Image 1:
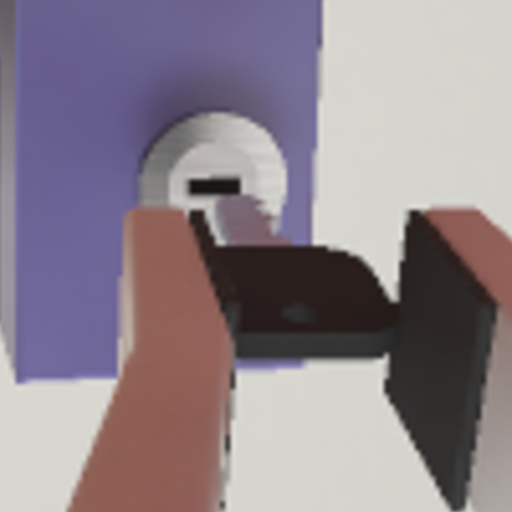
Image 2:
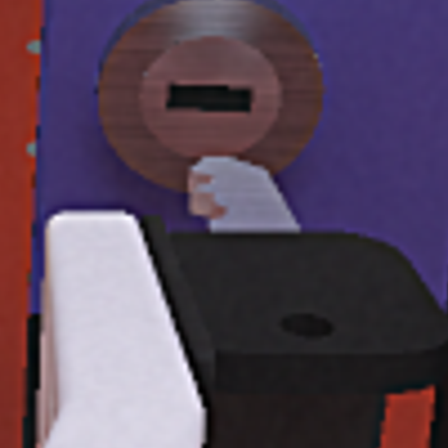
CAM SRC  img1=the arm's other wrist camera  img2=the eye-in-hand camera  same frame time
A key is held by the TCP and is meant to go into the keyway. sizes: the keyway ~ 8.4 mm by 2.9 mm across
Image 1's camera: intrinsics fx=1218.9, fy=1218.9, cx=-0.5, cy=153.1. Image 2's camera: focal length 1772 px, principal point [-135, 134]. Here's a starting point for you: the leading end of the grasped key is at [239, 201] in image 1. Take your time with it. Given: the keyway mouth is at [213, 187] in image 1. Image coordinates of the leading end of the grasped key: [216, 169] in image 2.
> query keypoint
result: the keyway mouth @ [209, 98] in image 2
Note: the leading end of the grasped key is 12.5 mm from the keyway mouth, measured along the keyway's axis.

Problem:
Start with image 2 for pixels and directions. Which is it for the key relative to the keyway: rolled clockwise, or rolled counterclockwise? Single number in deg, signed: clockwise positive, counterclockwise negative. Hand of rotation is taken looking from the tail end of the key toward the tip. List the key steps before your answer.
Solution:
Across its tip, its midline runs from [204, 169] to [229, 169]
Matched to the keyway, that would run from [204, 169] to [229, 169]
So it's rolled about 0°
Final answer: 0
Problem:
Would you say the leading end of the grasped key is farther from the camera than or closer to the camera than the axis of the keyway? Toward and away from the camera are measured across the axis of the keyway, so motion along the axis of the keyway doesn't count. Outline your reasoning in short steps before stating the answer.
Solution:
Image 2: tip at [216, 169], keyway at [209, 98]
Image 1: tip at [239, 201], keyway at [213, 187]
Let g be the gap along the axis, d the offset away from image 2's camera, and s the offset to the right in image 2
s ≈ -0.2 mm
In image 2 it looks 6.8 mm out along the axis: 0.47 g + 0.88 d = 6.8
In image 1 it looks 3.9 mm out along the axis: 0.37 g - 0.73 d - 0.57 s = 3.9
Solving: g = 12.4 mm, d = 1.1 mm
Final answer: Farther
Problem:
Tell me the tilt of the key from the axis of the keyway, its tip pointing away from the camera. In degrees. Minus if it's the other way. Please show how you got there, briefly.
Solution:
Tip at [216, 169]
30 mm back along its center line: [288, 311]
If it were straight, that would be at [240, 357]
The difference has a component of 37.1 px closer to the camera
At about 10.4 px/mm, that's 37.1 / 10.4 = 3.6 mm
Its tail end leans asin(3.6 / 30) = 7° that way, so its tip points farther from the camera
Final answer: 7
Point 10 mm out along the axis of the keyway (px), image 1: [233, 204]
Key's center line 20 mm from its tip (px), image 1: [269, 264]
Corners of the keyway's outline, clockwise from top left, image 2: [168, 83], [253, 87], [250, 113], [166, 109]
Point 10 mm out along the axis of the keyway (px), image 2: [215, 146]
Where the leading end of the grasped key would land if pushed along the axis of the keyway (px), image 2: [208, 107]
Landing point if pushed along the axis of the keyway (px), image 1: [214, 180]
